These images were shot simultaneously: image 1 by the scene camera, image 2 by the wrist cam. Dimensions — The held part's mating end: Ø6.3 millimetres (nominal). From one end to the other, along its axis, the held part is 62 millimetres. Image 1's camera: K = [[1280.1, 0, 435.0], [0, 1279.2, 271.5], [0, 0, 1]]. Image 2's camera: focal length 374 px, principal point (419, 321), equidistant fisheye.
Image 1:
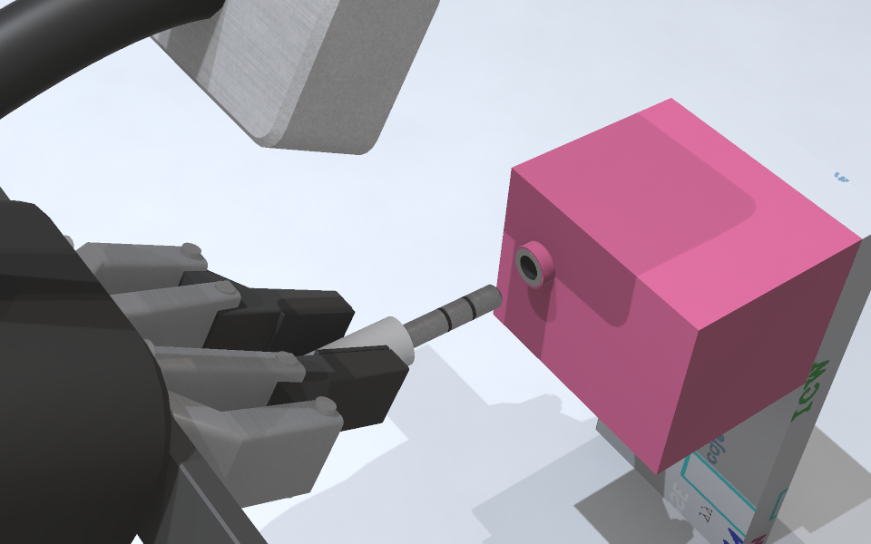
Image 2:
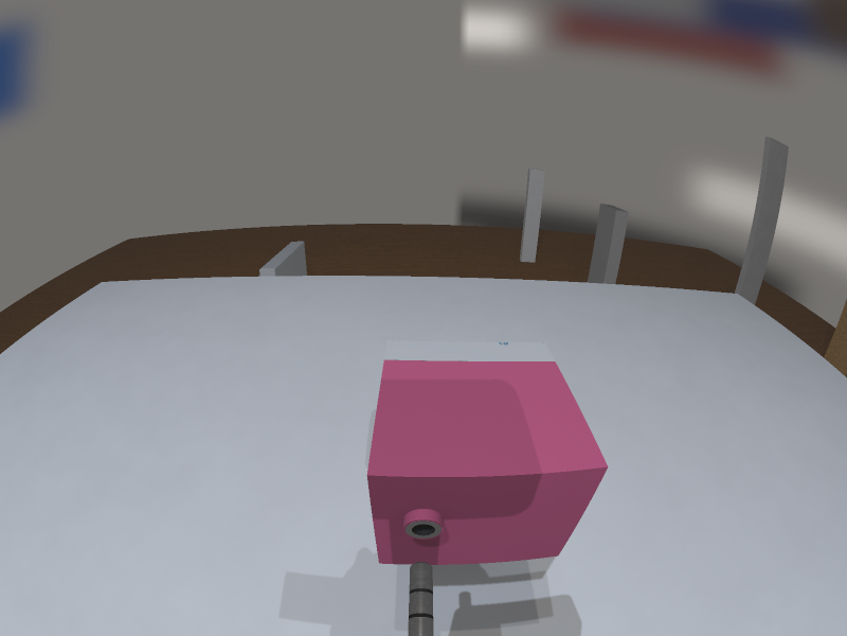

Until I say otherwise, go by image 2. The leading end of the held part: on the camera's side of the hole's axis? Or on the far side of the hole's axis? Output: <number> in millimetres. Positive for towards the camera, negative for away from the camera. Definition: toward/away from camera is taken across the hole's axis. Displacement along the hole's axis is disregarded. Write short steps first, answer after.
Image 2: tip at (421, 564), hole at (423, 530)
Image 1: tip at (496, 294), hole at (528, 267)
Let g be the gap along the axis, d the offset away from image 2's camera, and s the offset to the right in image 2
s ≈ -0.6 mm
In image 2 it looks 10.5 mm out along the axis: 0.86 g + 0.51 d = 10.5
In image 1 it looks 2.6 mm across the axis (down is positive): 0.62 d + 0.79 s = 2.6
Solving: g = 9.3 mm, d = 5.0 mm
Answer: -5.0
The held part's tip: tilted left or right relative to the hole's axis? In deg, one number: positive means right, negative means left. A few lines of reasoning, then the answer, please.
Tip at (421, 564)
20 mm back along its center line: (420, 628)
If it were straight, that would be at (421, 628)
The difference has a component of 0.4 px left
At about 3.96 px/mm, that's 0.4 / 3.96 = 0.1 mm
Its rear end leans asin(0.1 / 20) = 0° that way
Answer: 0
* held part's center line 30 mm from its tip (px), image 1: (399, 340)
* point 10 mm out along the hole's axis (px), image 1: (497, 282)
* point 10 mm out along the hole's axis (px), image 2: (423, 559)
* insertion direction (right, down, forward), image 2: [0.00, -0.46, 0.89]
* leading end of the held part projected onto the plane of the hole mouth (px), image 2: (421, 538)
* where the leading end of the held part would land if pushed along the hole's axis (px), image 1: (525, 280)
